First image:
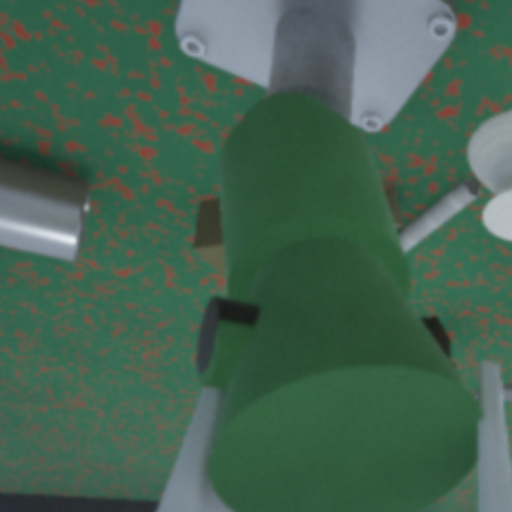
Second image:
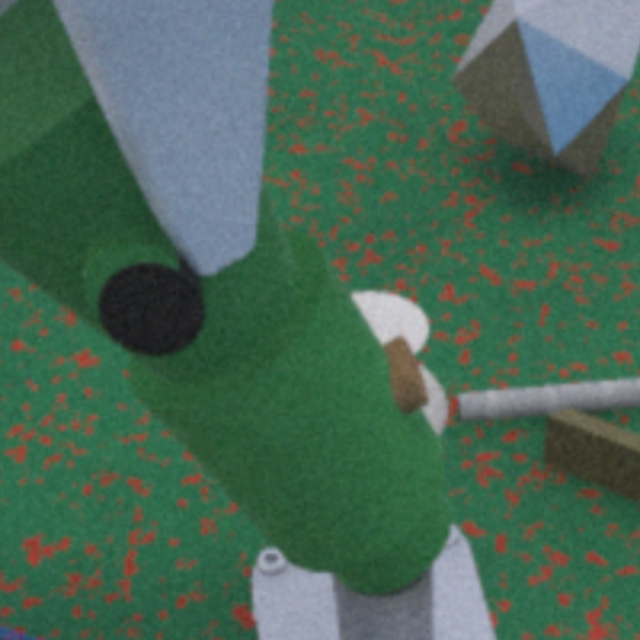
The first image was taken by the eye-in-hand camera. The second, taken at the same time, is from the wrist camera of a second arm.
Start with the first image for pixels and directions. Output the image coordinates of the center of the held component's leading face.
[292, 142]

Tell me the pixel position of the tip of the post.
[308, 117]

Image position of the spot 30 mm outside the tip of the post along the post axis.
[299, 218]

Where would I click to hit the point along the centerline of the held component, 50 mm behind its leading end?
[318, 271]

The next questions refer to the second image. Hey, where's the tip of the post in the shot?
[381, 556]

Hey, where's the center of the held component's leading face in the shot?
[391, 538]

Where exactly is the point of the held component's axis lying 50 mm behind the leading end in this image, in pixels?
[248, 349]

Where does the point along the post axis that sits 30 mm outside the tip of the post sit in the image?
[372, 443]

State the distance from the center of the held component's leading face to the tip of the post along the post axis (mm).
8.0 mm

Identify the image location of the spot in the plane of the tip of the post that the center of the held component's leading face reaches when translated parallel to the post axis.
[393, 566]

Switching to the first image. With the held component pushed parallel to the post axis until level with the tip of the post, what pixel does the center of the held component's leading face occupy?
[295, 117]

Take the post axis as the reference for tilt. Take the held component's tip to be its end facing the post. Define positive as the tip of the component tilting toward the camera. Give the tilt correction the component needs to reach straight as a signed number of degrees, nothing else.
23

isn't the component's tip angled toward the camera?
no

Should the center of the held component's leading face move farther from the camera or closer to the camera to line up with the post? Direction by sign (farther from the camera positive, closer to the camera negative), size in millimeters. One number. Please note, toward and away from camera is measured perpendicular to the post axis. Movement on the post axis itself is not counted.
-1.0

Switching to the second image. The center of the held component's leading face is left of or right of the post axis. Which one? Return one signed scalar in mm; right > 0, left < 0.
2.2

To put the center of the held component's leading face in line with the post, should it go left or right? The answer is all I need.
Left
